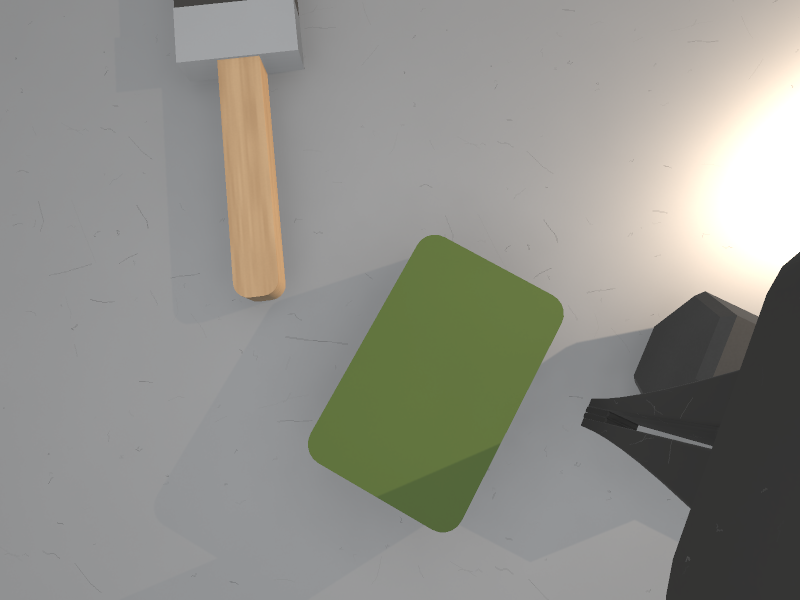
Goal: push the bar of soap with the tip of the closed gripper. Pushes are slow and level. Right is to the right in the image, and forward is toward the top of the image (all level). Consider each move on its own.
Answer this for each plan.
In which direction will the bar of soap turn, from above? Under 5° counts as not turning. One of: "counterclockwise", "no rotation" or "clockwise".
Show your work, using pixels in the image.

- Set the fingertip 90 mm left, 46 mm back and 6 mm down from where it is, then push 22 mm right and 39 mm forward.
Center of mass: (435, 375)
Path: (354, 545) to (413, 435)
Looking along the push, its line passes 3 mm right of the center of mass.
That leaves almost no lever to turn it.
Answer: no rotation

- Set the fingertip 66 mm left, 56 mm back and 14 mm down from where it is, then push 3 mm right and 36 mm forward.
Center of mass: (435, 375)
Path: (419, 565) to (427, 467)
Looking along the push, its line passes 1 mm right of the center of mass.
That leaves almost no lever to turn it.
Answer: no rotation
